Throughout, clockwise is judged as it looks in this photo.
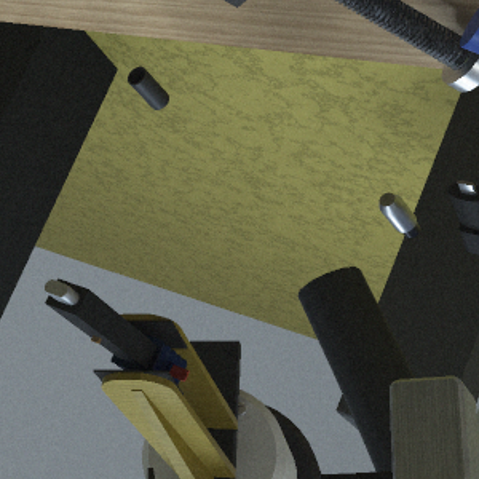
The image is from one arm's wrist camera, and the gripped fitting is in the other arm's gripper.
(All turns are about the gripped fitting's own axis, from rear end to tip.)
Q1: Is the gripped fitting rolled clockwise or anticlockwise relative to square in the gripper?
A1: Clockwise
